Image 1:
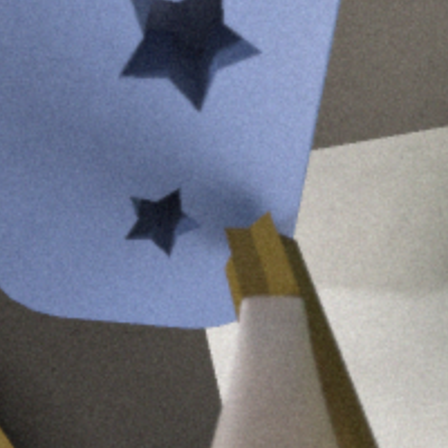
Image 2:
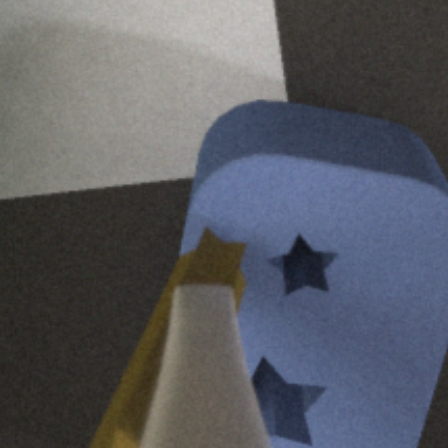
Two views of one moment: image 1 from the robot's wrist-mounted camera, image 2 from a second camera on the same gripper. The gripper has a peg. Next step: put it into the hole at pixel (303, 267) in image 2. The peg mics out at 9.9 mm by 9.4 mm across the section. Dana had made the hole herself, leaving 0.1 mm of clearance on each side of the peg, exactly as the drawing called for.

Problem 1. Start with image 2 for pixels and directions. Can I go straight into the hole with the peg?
Not yet. Tilt the peg's tail end 7.3° right and 3.0° away from the camera, pivoting on its tip. Turn it 9.3° clockwise, as seen from its tail end. Shift the peg 12.0 mm right and 2.6 mm away from the camera. Then guide it straight in.
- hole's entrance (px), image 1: x=161, y=221
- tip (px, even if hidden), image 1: x=255, y=242
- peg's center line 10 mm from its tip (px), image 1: x=271, y=292
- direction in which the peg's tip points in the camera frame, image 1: [-0.20, -0.36, 0.91]
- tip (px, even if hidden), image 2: x=217, y=257
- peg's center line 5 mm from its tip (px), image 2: x=210, y=275
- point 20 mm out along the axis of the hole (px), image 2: x=313, y=360
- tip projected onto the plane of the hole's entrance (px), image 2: x=218, y=249
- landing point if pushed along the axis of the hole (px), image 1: x=254, y=233
